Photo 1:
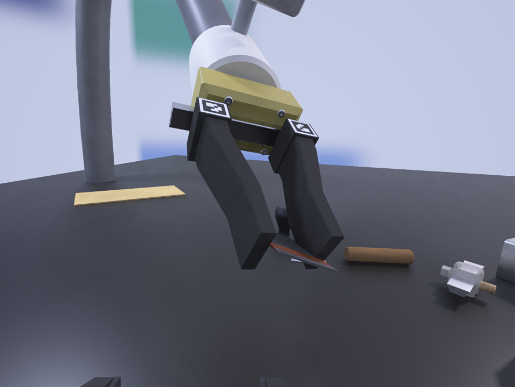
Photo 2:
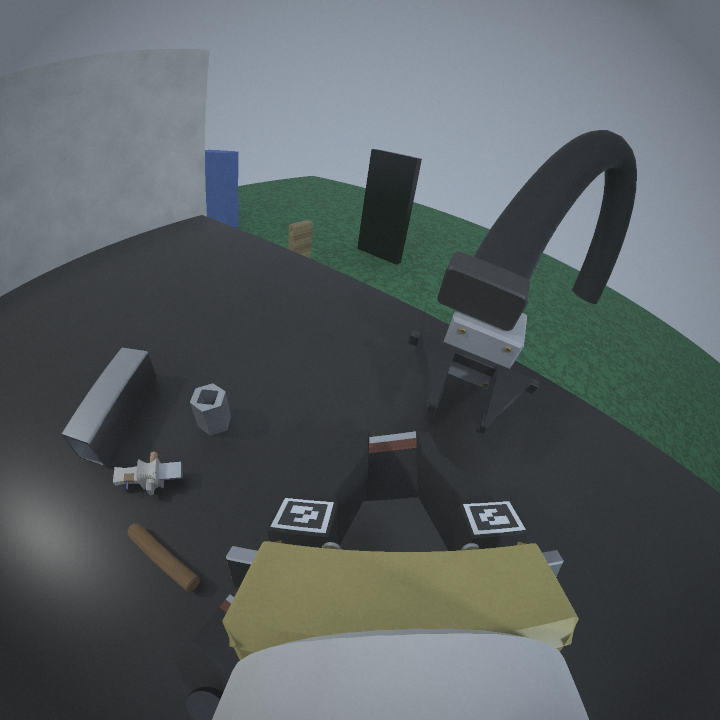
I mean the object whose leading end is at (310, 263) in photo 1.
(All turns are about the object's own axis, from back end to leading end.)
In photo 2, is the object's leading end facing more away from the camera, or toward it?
away
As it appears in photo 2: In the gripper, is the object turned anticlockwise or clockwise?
anticlockwise
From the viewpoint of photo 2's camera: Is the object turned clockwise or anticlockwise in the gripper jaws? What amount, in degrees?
anticlockwise, 15°
